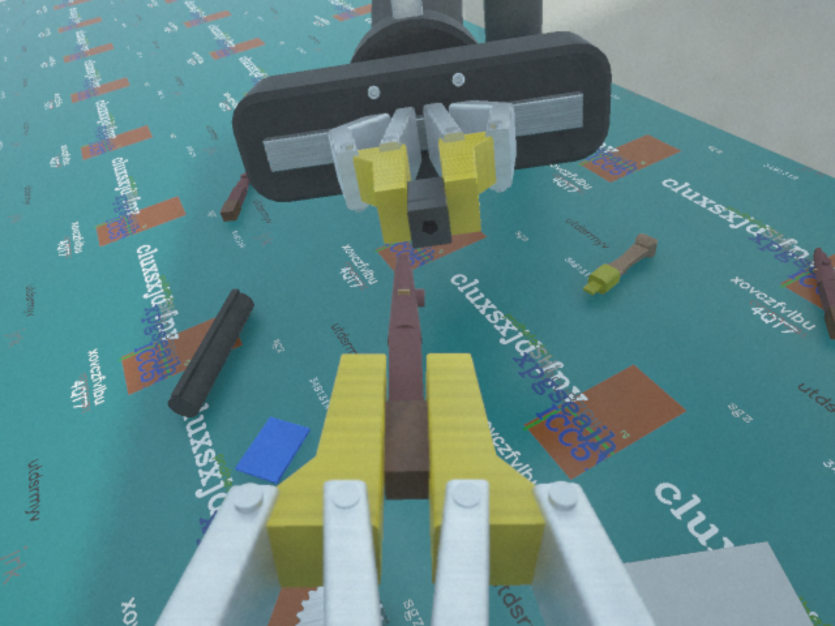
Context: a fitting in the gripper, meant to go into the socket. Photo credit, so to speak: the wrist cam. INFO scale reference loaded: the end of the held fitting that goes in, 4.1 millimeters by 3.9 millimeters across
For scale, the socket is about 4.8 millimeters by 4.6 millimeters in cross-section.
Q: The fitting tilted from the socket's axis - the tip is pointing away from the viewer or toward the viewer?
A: Toward

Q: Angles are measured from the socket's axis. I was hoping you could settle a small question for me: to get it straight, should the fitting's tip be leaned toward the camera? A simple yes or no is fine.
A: No

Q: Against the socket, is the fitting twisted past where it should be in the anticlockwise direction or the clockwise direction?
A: clockwise

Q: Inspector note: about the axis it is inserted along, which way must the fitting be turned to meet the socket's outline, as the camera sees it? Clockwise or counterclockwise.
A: counterclockwise

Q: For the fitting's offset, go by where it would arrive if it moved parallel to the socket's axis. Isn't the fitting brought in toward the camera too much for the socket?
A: No

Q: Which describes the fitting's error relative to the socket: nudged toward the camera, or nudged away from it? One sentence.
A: It's nudged away from the camera.

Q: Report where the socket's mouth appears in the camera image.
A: (429, 227)

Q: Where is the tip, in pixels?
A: (403, 259)

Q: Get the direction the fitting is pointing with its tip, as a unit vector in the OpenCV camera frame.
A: [-0.03, -0.69, 0.72]

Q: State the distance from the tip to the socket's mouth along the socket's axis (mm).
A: 6.8 mm

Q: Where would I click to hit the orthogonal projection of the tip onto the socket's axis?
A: (430, 238)

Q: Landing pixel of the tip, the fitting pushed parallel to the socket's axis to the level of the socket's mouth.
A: (403, 247)
